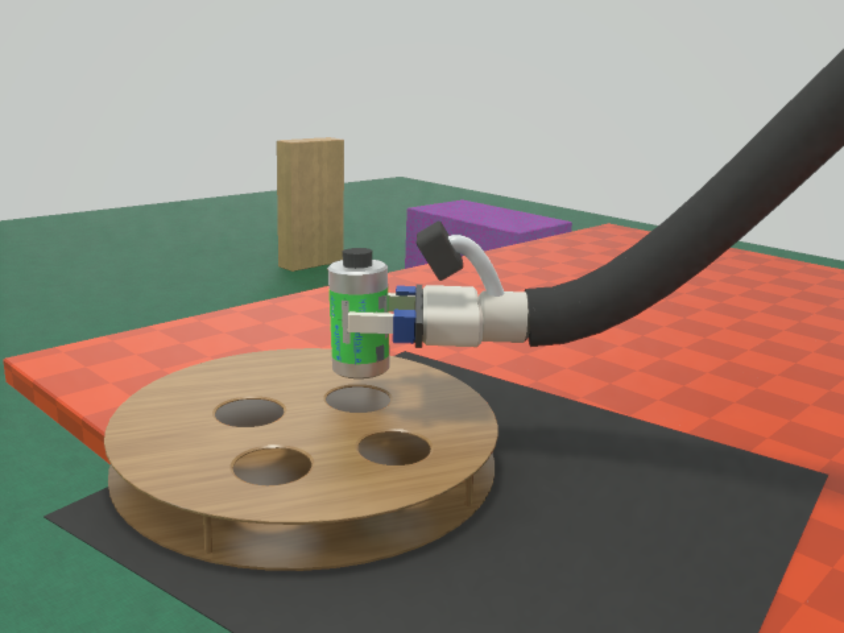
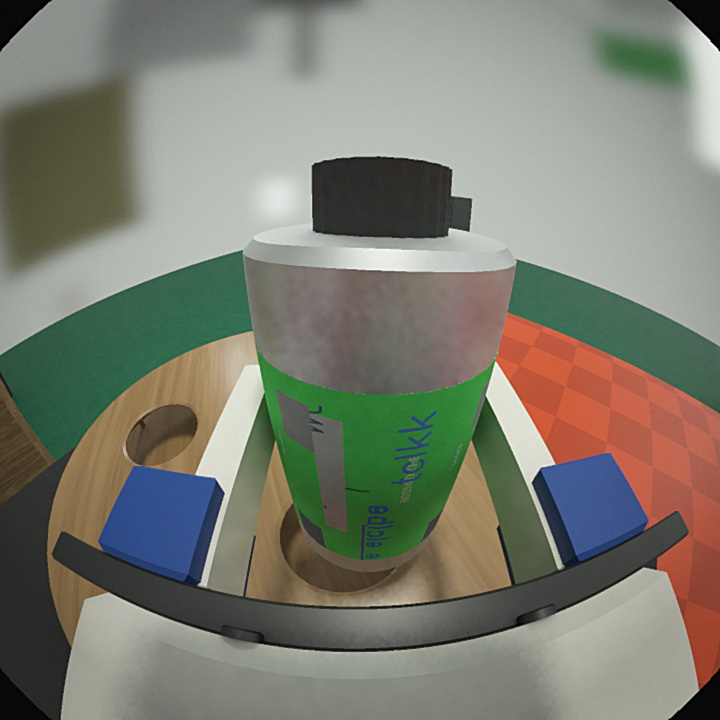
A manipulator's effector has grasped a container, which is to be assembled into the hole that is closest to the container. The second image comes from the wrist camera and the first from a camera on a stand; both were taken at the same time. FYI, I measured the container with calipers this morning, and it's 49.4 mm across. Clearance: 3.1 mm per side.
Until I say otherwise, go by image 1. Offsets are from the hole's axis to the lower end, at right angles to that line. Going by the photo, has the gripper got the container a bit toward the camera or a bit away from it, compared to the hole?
A bit away from the camera, 10.4 mm.
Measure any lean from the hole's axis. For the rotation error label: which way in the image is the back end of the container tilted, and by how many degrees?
Left, 3°
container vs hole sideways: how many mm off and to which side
2.0 mm, right
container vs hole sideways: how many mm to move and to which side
2.0 mm, left
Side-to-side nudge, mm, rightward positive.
-2.0 mm
